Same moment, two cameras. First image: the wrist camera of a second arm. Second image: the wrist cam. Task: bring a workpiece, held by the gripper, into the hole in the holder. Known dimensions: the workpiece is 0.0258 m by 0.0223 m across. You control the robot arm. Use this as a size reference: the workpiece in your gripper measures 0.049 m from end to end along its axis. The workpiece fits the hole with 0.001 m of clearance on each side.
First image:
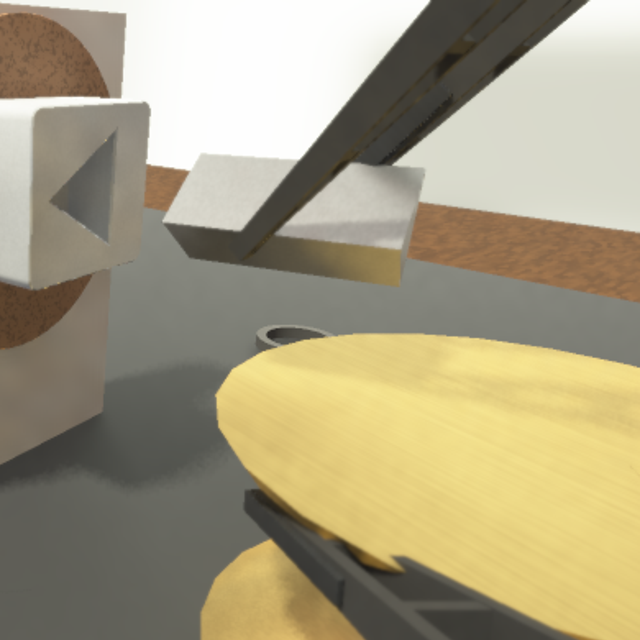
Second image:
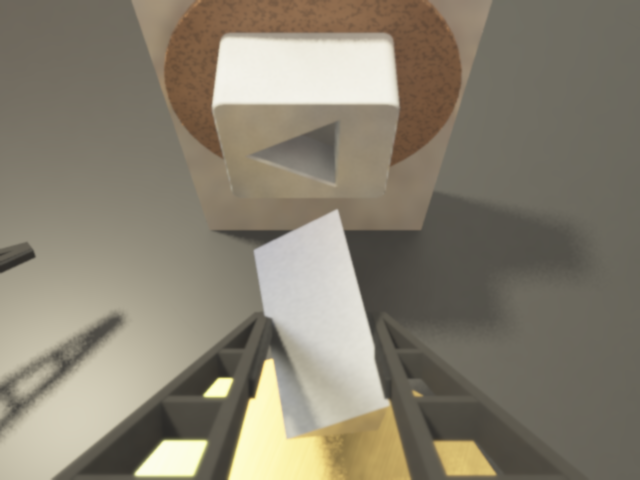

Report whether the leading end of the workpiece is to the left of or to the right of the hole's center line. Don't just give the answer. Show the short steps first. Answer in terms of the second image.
Tip at x=309, y=240, hole at x=307, y=156
Gap along the axis ≈ 27.0 mm
Pushed straight in, it lands at x=309, y=159
Its miss has a component of 2.7 px right
Scale that way ≈ 3.45 px/mm
Offset = 2.7 / 3.45 = 0.8 mm
Final answer: right
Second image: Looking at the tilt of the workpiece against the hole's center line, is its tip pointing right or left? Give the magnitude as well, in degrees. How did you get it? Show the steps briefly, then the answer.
Tip at x=309, y=240
30 mm back along its center line: x=333, y=346
If it were straight, that would be at x=307, y=348
The difference has a component of 25.3 px right
At about 4.15 px/mm, that's 25.3 / 4.15 = 6.1 mm
Its back end leans asin(6.1 / 30) = 12° that way, so its tip points left
Final answer: left, 12°
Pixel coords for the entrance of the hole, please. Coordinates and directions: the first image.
x=93, y=193
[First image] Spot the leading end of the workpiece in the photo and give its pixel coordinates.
x=184, y=211
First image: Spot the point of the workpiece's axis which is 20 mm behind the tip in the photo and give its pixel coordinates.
x=269, y=220
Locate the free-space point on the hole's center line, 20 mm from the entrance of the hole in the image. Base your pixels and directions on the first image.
x=158, y=202
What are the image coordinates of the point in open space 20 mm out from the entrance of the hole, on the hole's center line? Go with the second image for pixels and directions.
x=306, y=215
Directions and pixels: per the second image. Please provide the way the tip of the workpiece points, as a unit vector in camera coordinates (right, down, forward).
[-0.20, -0.85, 0.48]
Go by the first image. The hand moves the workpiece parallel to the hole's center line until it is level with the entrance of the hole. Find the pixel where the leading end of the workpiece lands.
x=94, y=197
